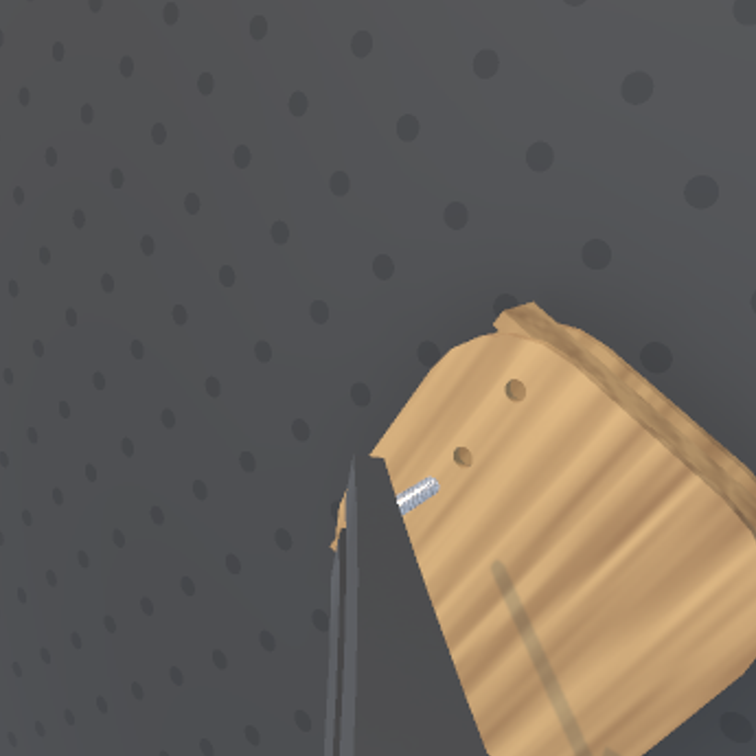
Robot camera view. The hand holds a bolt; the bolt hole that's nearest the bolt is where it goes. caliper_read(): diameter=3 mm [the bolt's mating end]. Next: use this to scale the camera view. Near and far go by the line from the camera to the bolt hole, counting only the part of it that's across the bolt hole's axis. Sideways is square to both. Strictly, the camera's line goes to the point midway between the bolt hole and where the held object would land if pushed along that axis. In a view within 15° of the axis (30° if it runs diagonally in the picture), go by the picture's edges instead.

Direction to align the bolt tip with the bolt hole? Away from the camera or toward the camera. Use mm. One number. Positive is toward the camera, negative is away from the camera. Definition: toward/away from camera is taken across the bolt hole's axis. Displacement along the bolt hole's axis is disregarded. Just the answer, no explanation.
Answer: 2
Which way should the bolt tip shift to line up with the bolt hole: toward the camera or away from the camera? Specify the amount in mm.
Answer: Toward, 2 mm
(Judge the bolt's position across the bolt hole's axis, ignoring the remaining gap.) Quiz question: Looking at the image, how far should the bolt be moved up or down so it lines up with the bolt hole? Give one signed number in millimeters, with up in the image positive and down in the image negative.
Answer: +1 mm
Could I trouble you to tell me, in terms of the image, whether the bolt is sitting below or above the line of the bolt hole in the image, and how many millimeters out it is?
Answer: Below, 1 mm
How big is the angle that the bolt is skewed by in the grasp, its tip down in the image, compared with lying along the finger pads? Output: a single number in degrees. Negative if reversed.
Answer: 4
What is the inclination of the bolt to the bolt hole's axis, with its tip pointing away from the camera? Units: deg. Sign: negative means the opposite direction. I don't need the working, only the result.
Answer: 6
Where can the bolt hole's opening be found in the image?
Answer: [462, 457]
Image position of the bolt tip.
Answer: [431, 485]
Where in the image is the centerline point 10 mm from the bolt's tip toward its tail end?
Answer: [403, 503]
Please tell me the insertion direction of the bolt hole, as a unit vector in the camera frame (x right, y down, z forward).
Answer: [0.60, -0.12, 0.79]
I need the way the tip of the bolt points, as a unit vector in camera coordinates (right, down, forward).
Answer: [0.52, -0.08, 0.85]
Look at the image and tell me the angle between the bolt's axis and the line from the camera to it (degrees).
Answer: 31 deg
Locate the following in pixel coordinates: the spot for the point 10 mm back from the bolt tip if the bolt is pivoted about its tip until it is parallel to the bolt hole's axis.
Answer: [397, 505]
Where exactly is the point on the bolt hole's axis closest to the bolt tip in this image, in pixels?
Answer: [436, 472]
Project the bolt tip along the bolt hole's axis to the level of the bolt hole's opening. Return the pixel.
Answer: [457, 470]
